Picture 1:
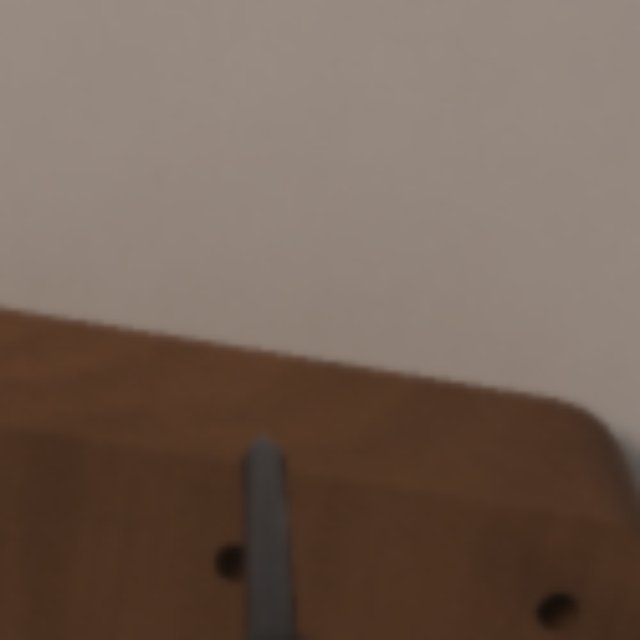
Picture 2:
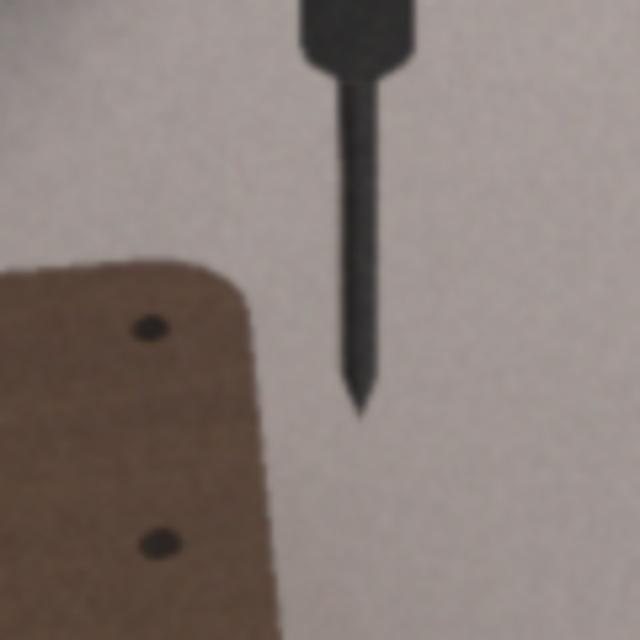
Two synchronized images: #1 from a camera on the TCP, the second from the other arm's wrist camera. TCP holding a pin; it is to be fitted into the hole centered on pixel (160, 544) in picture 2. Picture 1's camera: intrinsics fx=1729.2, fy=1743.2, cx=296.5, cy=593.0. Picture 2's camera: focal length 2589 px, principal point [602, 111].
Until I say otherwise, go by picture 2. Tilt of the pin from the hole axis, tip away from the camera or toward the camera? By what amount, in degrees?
2° away
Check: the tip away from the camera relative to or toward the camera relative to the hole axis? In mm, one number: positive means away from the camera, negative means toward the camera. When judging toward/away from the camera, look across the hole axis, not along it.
1
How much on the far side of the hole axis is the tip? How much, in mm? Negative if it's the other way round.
1
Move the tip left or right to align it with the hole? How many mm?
18 mm left
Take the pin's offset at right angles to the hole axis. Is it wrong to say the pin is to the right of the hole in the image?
No
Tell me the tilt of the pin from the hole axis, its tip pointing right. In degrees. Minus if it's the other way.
-1
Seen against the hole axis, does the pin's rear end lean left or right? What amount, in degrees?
1° right
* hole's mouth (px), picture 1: [236, 563]
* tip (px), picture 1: [262, 437]
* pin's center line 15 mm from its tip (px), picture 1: [266, 520]
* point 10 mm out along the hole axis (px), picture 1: [232, 618]
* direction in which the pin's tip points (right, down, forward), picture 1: [-0.03, -0.47, 0.88]
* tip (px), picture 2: [360, 415]
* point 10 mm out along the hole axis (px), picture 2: [152, 460]
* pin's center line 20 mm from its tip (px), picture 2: [359, 237]
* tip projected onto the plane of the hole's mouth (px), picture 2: [364, 520]
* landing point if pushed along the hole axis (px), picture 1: [265, 377]
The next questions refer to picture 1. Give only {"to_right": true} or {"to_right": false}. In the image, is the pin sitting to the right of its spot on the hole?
{"to_right": true}
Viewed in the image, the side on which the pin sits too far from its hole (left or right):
Right
